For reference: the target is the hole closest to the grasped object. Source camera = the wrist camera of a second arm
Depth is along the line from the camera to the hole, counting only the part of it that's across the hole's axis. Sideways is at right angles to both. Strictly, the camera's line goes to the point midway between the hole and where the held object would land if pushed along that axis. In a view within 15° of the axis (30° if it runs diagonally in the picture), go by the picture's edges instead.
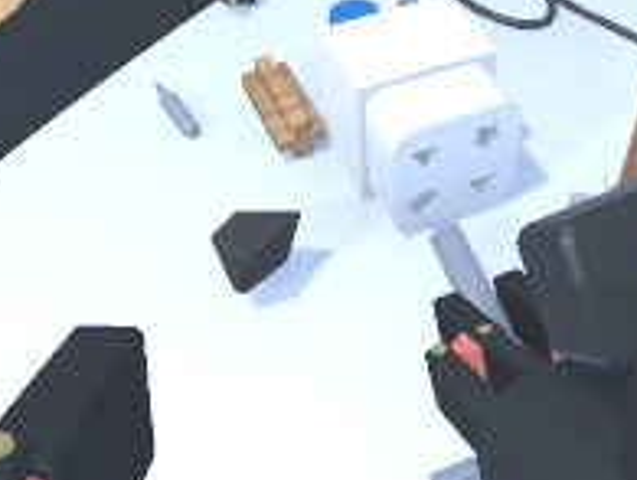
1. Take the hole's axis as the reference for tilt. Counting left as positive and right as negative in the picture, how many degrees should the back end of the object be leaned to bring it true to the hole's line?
-5°
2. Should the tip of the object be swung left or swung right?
It should be swung left.
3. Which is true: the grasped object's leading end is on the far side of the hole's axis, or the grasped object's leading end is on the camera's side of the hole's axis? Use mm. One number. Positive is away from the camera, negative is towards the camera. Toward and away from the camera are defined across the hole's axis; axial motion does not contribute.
0.1
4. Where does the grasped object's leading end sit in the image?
(445, 235)
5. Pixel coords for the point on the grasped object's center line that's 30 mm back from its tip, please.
(477, 299)
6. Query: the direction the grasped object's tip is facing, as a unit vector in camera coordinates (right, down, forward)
[-0.30, -0.75, 0.58]
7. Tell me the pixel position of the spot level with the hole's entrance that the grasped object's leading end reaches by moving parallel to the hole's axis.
(425, 203)
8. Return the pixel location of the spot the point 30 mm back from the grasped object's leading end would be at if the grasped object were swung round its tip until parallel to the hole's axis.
(484, 296)
